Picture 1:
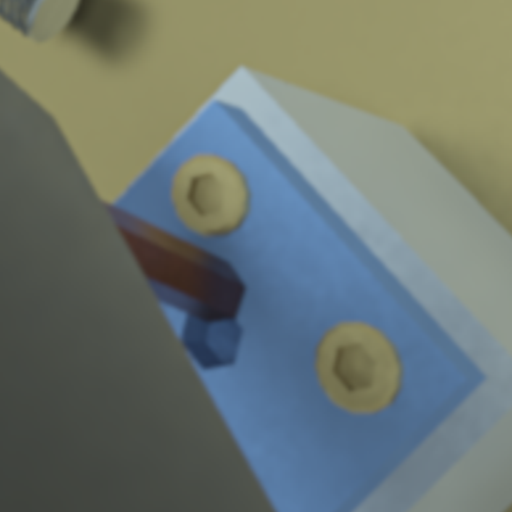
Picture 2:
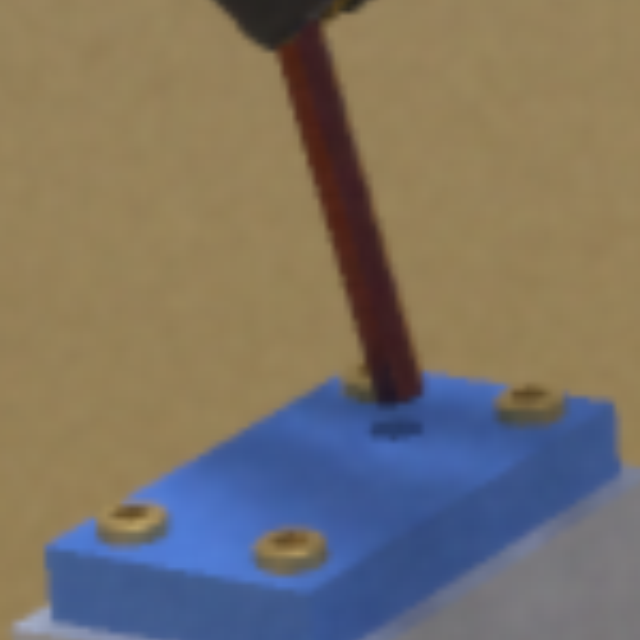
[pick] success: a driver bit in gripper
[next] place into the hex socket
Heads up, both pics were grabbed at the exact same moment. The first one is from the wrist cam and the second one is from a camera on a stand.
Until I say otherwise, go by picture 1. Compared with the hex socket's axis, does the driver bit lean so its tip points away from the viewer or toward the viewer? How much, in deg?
9 degrees toward
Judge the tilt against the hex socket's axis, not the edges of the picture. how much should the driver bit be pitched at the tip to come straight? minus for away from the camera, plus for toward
-9°
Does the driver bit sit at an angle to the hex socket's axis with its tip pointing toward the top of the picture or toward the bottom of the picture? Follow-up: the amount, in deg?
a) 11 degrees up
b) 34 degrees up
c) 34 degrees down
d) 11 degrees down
d
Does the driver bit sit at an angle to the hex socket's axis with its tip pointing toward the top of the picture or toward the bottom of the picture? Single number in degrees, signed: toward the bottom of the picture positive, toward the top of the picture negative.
11
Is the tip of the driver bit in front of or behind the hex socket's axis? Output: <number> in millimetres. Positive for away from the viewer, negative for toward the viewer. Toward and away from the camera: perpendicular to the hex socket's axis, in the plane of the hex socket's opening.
-1.6
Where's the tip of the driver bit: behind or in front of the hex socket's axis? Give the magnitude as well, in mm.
1.6 mm in front
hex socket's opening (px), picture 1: (211, 335)
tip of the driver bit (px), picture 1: (221, 293)
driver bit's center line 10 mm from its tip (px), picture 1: (156, 263)
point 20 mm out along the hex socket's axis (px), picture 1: (113, 334)
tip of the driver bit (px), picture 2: (403, 398)
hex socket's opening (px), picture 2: (396, 429)
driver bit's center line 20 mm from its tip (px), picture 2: (342, 187)
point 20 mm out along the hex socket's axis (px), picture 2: (379, 218)
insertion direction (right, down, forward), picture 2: [0.05, 0.94, 0.33]
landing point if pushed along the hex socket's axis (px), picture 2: (404, 415)
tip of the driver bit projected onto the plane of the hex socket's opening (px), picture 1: (227, 293)
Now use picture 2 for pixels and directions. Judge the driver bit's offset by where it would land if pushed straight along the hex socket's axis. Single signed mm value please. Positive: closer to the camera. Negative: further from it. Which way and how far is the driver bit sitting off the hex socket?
-3.4
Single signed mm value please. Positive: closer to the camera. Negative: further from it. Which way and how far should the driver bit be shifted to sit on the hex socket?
3.4
